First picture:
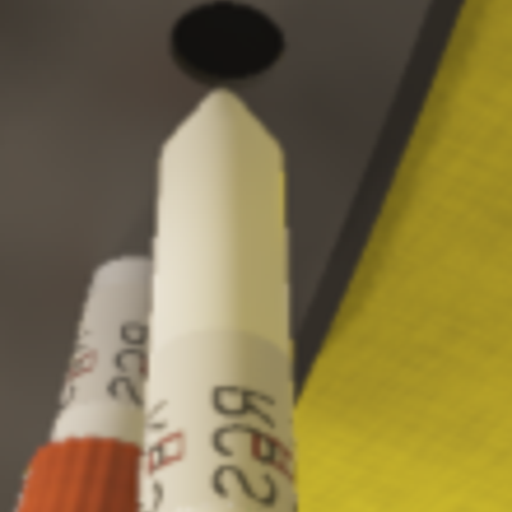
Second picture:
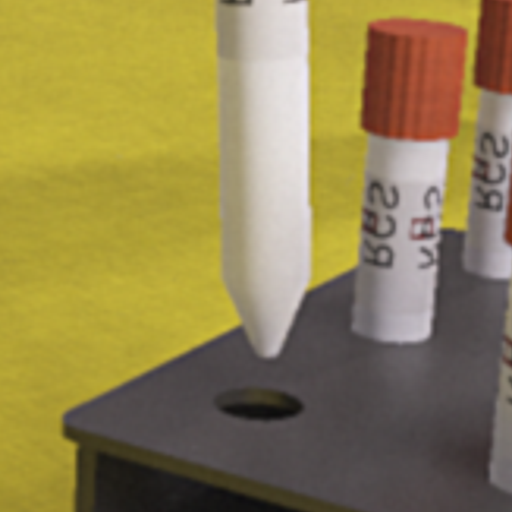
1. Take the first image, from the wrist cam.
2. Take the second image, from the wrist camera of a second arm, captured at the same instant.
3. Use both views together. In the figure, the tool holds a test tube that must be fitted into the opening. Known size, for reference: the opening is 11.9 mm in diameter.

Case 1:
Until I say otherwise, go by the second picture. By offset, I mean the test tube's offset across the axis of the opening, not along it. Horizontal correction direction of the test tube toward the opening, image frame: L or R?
L
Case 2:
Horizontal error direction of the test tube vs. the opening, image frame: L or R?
R
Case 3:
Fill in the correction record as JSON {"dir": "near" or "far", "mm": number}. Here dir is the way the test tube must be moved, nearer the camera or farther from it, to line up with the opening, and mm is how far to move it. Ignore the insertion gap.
{"dir": "near", "mm": 2.8}
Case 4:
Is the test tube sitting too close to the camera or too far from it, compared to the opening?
Too far
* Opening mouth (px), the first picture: (227, 46)
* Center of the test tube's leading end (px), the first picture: (222, 101)
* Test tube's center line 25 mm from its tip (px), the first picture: (221, 263)
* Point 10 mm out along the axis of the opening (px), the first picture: (217, 102)
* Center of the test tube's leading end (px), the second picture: (266, 353)
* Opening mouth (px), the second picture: (258, 404)
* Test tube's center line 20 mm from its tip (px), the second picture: (264, 203)
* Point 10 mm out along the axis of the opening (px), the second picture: (263, 331)
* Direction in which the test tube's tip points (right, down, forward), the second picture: [0.02, 0.96, 0.28]
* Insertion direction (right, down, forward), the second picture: [-0.06, 0.95, 0.31]
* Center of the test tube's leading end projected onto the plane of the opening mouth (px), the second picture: (263, 396)
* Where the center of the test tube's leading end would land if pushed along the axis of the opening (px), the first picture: (228, 67)
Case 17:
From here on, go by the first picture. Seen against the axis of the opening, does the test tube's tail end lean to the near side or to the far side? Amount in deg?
0°
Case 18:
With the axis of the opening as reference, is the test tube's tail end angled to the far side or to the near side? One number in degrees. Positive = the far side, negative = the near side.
0
